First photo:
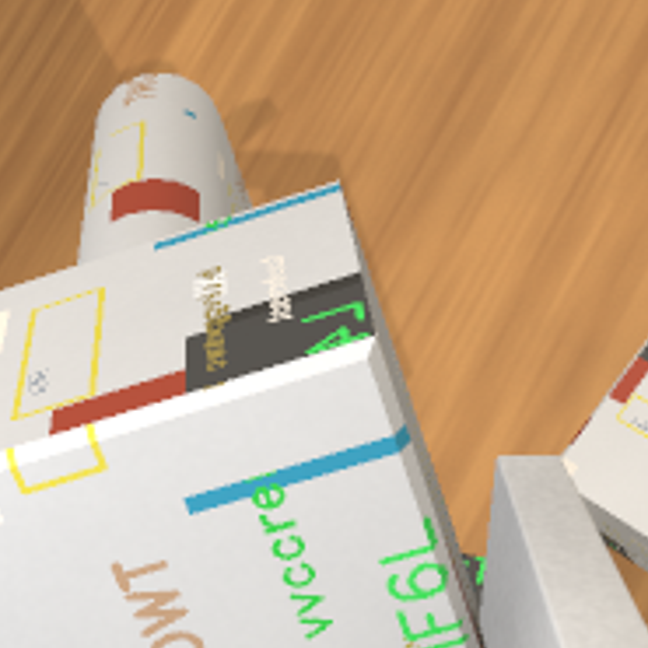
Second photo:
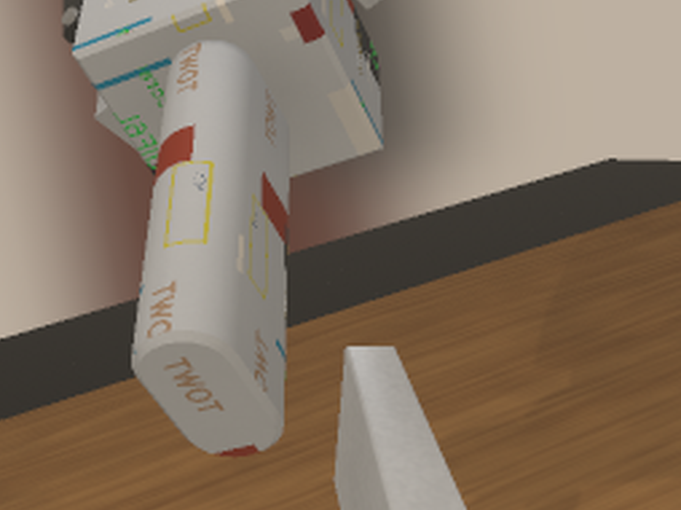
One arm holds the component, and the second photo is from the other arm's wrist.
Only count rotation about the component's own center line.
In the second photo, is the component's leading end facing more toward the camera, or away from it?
toward
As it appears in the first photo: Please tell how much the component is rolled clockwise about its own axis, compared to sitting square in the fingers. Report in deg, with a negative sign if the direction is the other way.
-19
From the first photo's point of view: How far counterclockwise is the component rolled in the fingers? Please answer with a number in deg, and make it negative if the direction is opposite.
19
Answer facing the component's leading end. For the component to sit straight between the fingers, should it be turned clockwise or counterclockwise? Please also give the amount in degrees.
counterclockwise, 19°
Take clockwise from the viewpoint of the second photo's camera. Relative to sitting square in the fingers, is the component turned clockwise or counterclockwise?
clockwise
